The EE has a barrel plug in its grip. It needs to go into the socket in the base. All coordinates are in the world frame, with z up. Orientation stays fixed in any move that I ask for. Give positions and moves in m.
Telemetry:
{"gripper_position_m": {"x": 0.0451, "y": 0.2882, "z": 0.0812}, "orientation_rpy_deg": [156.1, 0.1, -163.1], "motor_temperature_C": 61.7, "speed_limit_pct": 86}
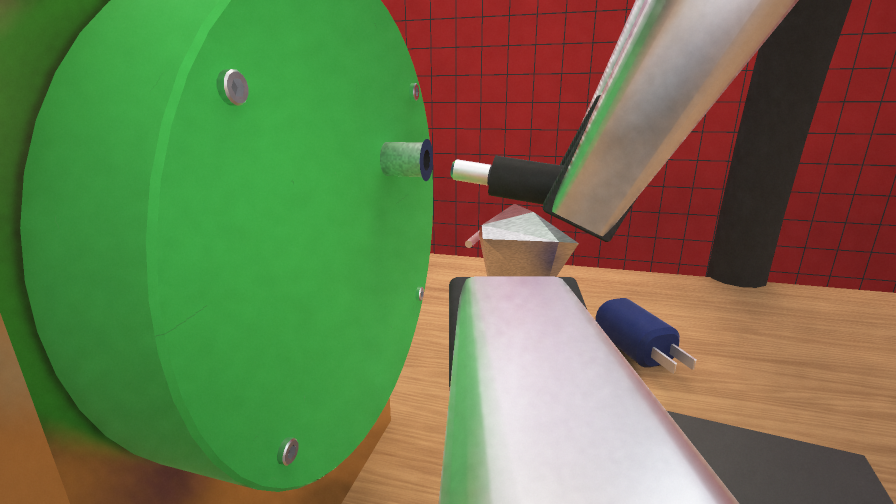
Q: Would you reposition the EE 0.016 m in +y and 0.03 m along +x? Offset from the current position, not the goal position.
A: {"x": 0.0300, "y": 0.0160, "z": 0.0000}
